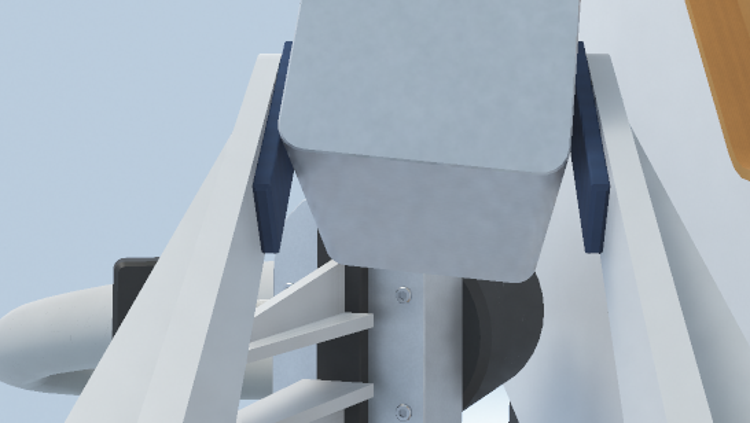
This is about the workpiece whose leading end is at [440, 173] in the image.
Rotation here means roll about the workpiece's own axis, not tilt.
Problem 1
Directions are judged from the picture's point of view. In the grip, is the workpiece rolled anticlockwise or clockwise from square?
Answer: Clockwise
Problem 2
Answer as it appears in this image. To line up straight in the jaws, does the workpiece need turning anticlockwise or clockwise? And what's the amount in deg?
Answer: 6.1 deg anticlockwise
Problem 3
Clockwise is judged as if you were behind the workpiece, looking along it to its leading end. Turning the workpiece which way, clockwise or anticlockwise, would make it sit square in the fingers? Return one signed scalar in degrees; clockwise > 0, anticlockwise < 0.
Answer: -6.1
